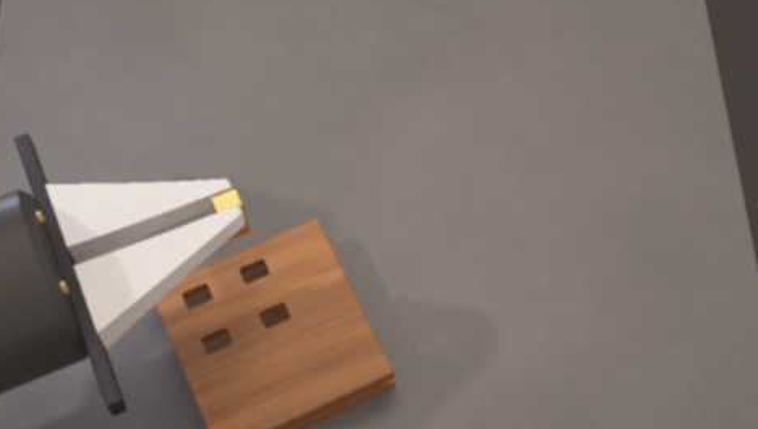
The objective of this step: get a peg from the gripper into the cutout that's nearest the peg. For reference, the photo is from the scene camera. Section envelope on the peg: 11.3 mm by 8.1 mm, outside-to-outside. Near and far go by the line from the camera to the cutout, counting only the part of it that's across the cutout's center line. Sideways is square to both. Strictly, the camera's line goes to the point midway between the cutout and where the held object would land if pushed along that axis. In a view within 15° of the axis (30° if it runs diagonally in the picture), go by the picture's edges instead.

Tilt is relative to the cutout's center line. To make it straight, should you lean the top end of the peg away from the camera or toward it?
away
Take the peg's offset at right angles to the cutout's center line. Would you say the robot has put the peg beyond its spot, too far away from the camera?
Yes
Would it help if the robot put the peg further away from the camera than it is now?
No
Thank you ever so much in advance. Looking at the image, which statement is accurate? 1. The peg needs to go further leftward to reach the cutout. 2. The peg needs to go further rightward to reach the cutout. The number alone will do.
2
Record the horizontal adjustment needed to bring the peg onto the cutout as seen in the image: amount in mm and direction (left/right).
2.4 mm right
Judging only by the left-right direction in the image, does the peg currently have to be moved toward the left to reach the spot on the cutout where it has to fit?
No
